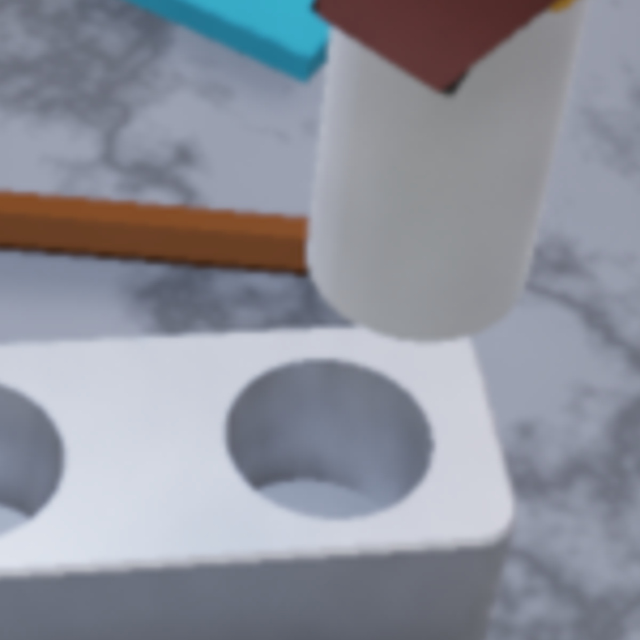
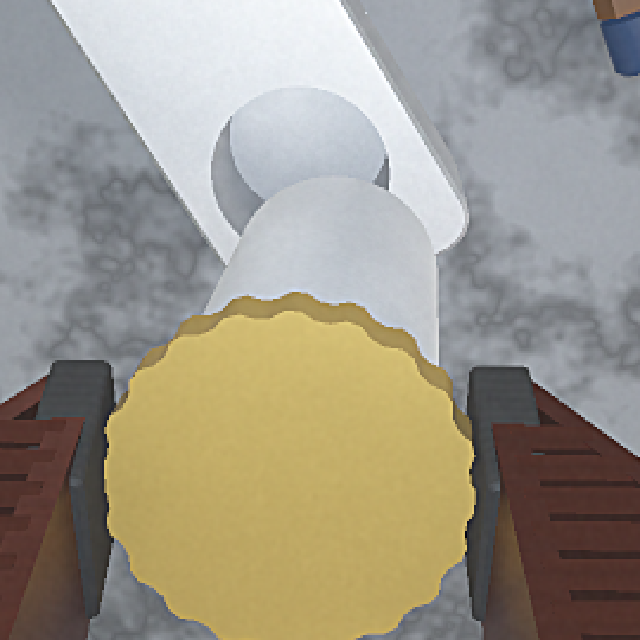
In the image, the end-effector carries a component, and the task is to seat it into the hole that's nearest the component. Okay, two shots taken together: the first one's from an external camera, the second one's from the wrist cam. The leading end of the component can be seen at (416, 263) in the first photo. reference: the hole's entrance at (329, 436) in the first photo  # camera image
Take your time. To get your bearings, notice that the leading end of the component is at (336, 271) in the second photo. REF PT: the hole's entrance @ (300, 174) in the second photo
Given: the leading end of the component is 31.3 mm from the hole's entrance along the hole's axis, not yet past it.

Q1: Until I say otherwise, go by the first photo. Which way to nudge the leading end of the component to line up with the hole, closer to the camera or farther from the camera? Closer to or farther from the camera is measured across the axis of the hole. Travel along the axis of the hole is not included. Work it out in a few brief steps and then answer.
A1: The first photo: tip at (416, 263), hole at (329, 436)
The second photo: tip at (336, 271), hole at (300, 174)
Let g be the gap along the axis, d the offset away from the first photo's camera, and s the offset to the right in the first photo
s ≈ 7.9 mm
In the first photo it looks 24.1 mm out along the axis: 0.65 g + 0.76 d - 0.01 s = 24.1
In the second photo it looks 8.1 mm across the axis (right is positive): 0.89 d + 0.46 s = 8.1
Solving: g = 31.3 mm, d = 5.0 mm
So: closer

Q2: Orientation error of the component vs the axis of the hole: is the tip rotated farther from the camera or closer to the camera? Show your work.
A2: If it were straight, the component would be seen about 45° from end-on
It's seen about 43° from end-on
Its rear end leans 45 - 43 = 2° closer to the camera, so its tip points farther from the camera
So: farther

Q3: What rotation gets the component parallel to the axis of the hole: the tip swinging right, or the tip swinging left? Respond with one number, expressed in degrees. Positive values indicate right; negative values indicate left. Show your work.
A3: Tip at (416, 263)
20 mm back along its center line: (434, 154)
If it were straight, that would be at (437, 149)
The difference has a component of 1.3 px left
At about 8.07 px/mm, that's 1.3 / 8.07 = 0.2 mm
Its rear end leans asin(0.2 / 20) = 1° that way, so its tip points right
So: -1

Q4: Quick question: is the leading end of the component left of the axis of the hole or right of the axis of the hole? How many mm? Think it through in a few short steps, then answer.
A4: Tip at (416, 263), hole at (329, 436)
Gap along the axis ≈ 31.3 mm
Pushed straight in, it lands at (388, 419)
Its miss has a component of 55.8 px right
Scale that way ≈ 7.09 px/mm
Offset = 55.8 / 7.09 = 7.9 mm
So: right, 7.9 mm
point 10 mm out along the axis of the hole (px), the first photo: (336, 389)
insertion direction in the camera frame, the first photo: [-0.09, 0.62, 0.78]
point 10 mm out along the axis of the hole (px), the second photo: (296, 190)
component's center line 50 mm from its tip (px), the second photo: (301, 426)
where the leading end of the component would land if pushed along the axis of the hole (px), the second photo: (341, 211)

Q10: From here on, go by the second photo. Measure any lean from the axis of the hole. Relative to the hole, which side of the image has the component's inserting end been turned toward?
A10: Right

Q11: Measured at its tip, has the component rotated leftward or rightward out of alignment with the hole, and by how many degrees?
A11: Rightward, 3°
